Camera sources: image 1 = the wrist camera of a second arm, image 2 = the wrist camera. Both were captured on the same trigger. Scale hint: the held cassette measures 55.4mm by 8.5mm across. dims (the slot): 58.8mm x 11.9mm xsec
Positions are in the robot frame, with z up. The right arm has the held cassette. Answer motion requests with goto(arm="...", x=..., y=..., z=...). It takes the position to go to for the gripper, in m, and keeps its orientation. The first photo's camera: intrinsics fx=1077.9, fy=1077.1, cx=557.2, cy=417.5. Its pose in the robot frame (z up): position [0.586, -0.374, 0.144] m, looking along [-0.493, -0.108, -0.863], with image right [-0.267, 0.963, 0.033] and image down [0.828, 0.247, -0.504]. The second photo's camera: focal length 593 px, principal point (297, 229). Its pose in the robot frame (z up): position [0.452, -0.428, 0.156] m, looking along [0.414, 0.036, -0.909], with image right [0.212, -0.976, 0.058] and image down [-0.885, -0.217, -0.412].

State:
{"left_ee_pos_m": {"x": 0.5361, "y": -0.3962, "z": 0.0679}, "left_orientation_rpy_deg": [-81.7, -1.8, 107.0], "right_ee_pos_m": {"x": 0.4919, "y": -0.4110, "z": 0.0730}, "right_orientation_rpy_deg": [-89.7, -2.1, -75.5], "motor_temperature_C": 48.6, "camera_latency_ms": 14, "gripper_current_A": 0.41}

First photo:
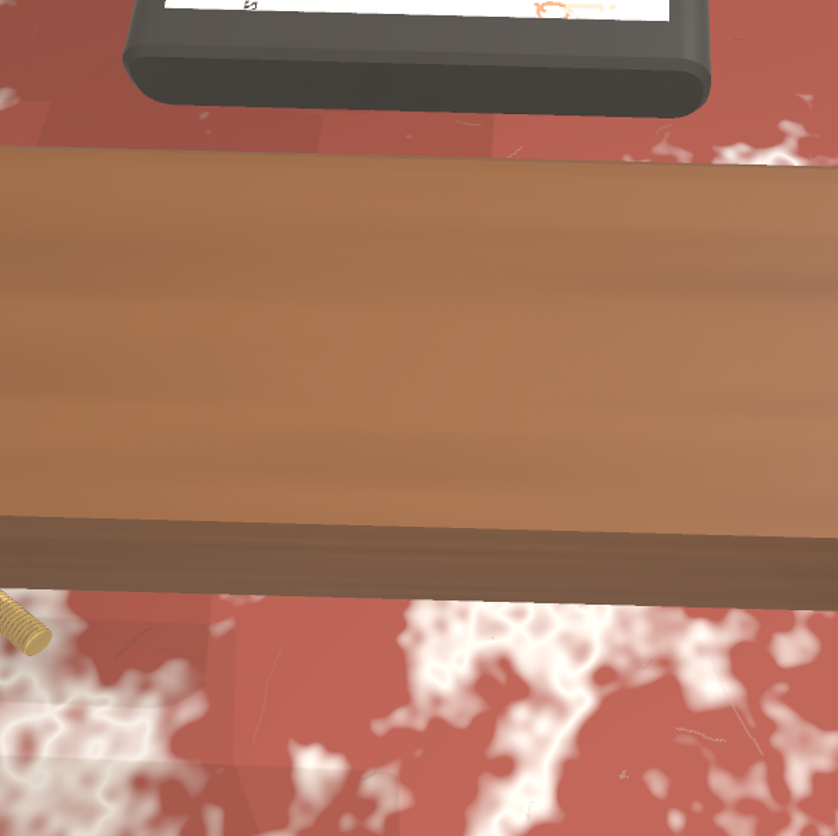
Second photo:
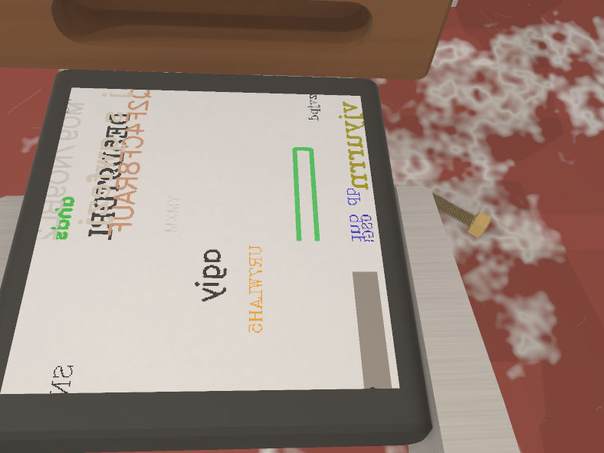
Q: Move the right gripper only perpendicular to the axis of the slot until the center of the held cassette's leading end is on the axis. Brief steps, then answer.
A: Now at {"x": 0.4919, "y": -0.4110, "z": 0.0730}
Move by {"x": -0.0001, "y": 0.0012, "z": 0.0015}
x: 0.4919 - 0.0001 = 0.4918
y: -0.4110 + 0.0012 = -0.4098
z: 0.0730 + 0.0015 = 0.0745
Answer: goto(arm="right", x=0.4918, y=-0.4098, z=0.0745)
